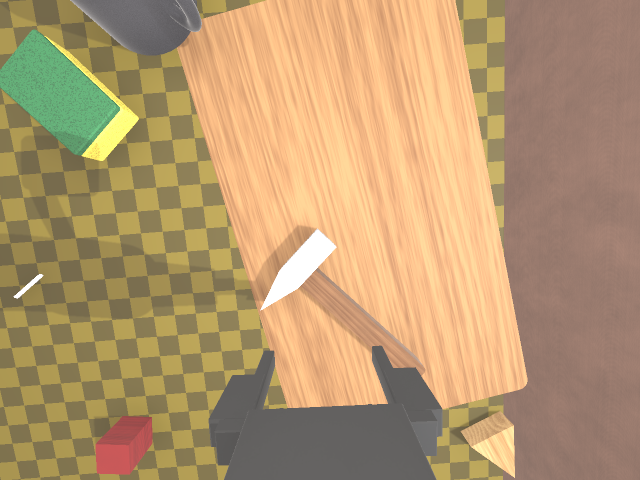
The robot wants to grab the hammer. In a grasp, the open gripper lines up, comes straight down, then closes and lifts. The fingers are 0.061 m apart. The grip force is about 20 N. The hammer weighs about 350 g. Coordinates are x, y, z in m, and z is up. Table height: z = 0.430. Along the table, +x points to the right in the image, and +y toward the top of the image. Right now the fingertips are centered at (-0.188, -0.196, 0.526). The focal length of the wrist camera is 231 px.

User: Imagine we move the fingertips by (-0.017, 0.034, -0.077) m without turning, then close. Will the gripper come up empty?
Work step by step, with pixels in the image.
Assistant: Open fingertips: (271, 274) and (336, 272)
Their height above the table: 0.019 m
Way in: clear.
The fingers overlap it by 0.005 m from their tips.
Width at the pads: 0.037 m
Once gripped, the pads press on it about 10° from head-on.
Weight: about 350 g
Center of mass: (306, 271), 0.011 m horizontally from the middle of where it's gripped
The pads can hold that.
Answer: No

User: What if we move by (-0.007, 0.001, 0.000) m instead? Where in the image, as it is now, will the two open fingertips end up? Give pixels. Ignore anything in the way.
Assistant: (264, 356) and (361, 352)

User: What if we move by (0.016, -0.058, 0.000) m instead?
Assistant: (301, 442) and (394, 438)

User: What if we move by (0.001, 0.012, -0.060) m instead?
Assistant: (288, 303) and (357, 300)

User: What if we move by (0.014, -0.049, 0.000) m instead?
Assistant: (298, 429) and (392, 425)
